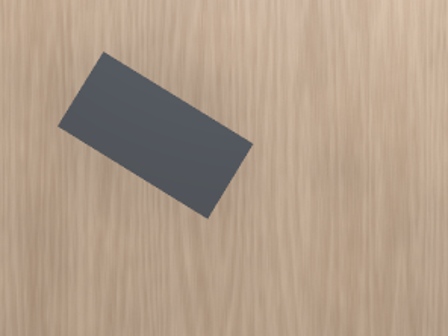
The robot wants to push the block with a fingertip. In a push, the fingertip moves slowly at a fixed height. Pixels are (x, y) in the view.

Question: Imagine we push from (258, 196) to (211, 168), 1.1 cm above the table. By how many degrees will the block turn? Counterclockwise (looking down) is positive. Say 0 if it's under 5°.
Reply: 0
